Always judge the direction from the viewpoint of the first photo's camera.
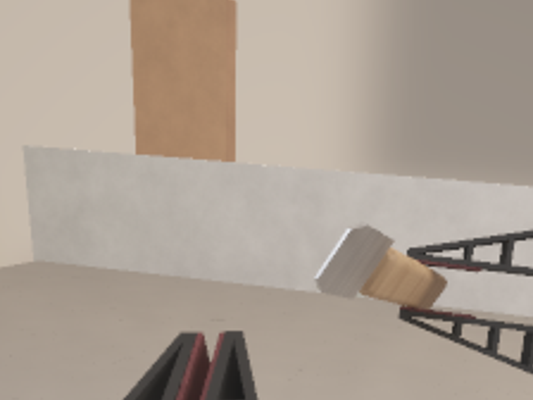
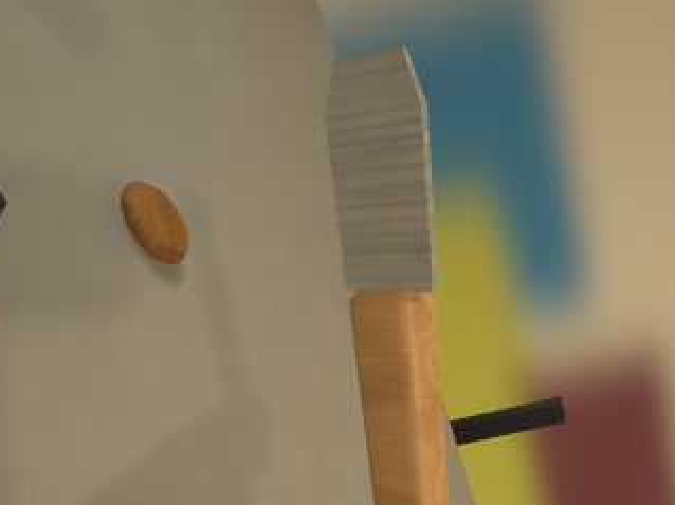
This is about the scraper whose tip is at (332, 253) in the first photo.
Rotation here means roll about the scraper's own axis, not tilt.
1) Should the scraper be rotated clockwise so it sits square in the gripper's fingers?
no

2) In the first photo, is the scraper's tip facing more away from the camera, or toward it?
toward
